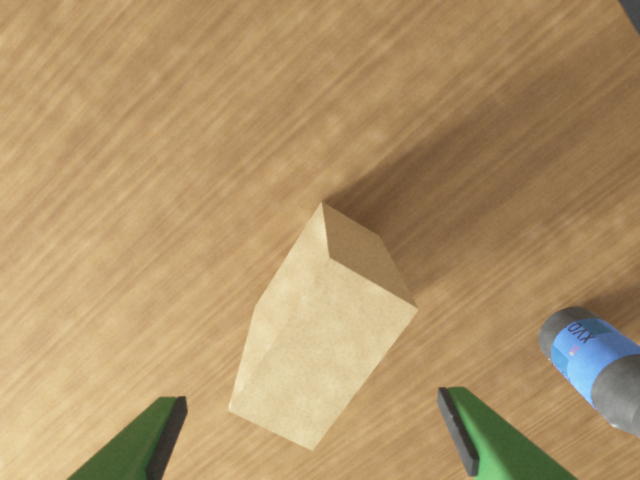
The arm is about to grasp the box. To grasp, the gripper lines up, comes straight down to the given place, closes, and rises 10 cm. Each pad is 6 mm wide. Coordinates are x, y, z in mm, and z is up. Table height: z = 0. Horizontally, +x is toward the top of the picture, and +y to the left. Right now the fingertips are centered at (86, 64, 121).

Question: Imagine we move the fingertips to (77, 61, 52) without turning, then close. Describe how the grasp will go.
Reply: It's held firmly, and lifts cleanly.

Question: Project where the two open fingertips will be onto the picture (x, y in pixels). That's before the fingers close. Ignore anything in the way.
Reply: (236, 319) and (399, 314)

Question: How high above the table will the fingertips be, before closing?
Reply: 52 mm

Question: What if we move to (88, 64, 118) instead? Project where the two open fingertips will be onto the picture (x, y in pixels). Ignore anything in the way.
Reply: (189, 392) and (434, 384)

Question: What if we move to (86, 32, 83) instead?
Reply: (298, 336) and (492, 330)
